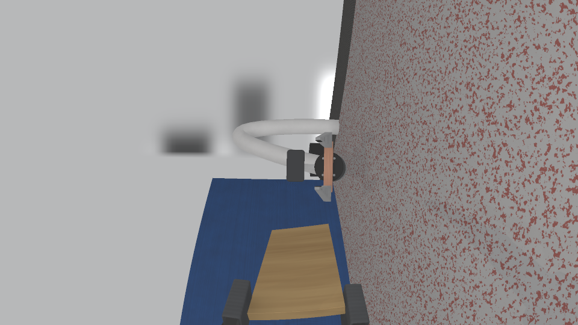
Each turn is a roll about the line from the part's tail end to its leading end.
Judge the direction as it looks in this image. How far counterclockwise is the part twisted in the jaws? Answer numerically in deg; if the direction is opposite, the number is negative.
+10
